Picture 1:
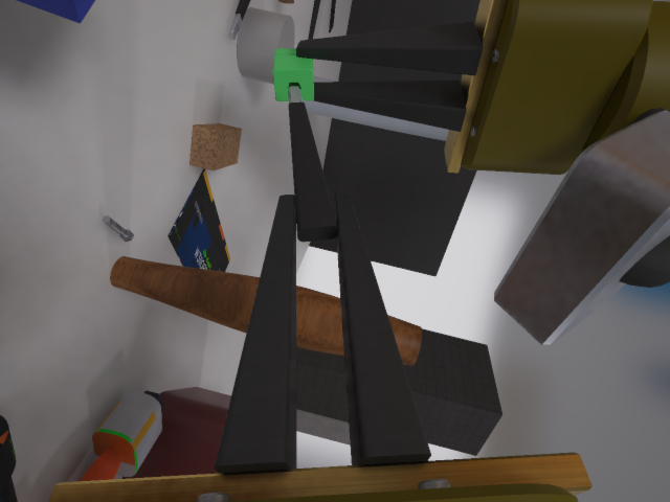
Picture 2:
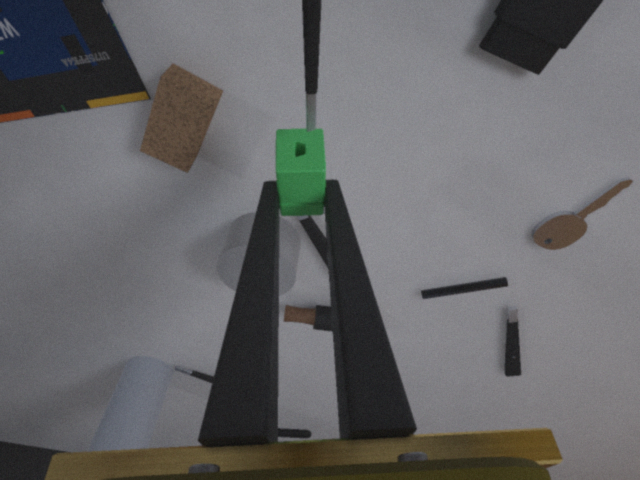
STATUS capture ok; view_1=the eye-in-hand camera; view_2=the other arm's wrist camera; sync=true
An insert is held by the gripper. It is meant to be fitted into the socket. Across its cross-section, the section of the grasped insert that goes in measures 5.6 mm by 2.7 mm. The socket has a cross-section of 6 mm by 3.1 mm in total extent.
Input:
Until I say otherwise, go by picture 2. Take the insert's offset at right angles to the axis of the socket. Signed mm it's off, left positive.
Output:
-3.2 mm
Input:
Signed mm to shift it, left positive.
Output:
3.2 mm
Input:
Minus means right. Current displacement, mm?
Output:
-3.2 mm
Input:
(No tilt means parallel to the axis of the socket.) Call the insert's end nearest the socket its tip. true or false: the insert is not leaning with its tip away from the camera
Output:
false
